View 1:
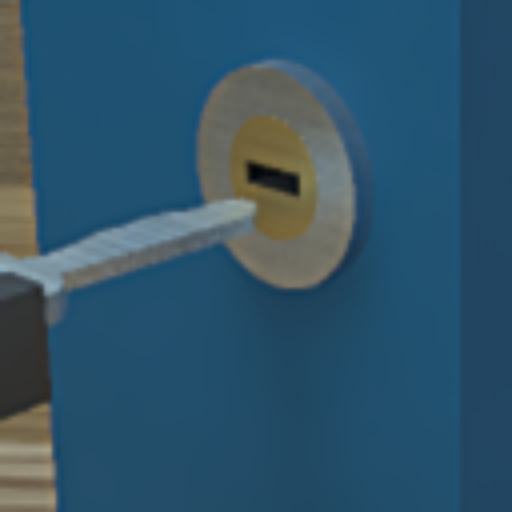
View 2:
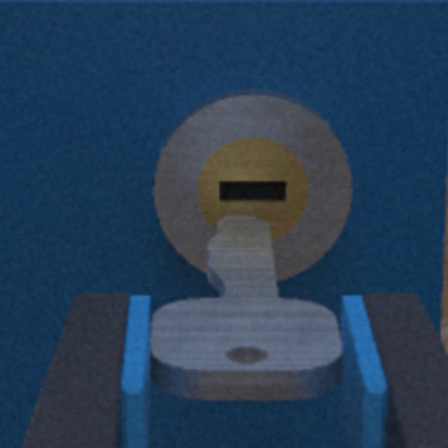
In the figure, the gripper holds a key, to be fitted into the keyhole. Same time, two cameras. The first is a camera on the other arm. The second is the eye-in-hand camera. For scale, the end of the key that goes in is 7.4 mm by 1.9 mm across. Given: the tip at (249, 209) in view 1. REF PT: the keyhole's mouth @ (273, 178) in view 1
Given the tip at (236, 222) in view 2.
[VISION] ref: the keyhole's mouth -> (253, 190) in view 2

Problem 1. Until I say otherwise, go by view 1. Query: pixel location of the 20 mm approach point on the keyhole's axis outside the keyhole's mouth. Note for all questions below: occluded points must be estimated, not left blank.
(124, 222)
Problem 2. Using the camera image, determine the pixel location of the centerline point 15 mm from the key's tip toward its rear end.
(139, 243)
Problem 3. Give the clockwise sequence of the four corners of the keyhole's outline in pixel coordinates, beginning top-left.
(246, 159), (299, 174), (300, 197), (247, 182)
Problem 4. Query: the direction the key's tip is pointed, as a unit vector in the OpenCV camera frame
[0.70, -0.26, 0.67]
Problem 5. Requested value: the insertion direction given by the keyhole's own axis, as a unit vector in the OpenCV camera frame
[0.70, -0.27, 0.67]
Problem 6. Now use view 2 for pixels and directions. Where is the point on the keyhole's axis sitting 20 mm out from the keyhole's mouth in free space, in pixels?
(259, 246)
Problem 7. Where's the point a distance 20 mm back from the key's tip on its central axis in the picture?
(240, 281)
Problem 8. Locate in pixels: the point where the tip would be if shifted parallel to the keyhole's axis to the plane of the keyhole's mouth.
(236, 217)
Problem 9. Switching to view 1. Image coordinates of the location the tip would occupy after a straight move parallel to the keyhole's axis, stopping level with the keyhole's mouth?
(261, 205)
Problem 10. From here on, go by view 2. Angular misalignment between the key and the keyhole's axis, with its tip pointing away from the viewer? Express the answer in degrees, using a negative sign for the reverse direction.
0
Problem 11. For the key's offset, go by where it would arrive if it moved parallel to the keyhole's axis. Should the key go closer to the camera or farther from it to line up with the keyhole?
Closer
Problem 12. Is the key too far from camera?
Yes
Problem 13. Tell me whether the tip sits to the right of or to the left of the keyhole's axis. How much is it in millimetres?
2 mm left
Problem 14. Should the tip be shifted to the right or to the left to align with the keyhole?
right
